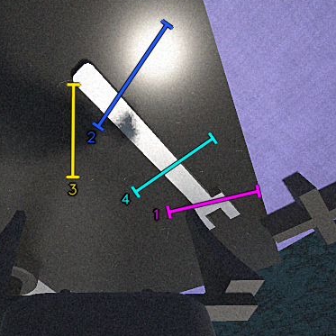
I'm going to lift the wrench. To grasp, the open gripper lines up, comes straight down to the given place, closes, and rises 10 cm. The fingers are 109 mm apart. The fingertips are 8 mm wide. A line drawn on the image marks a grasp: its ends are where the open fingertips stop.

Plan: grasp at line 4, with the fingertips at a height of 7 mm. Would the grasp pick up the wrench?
Yes
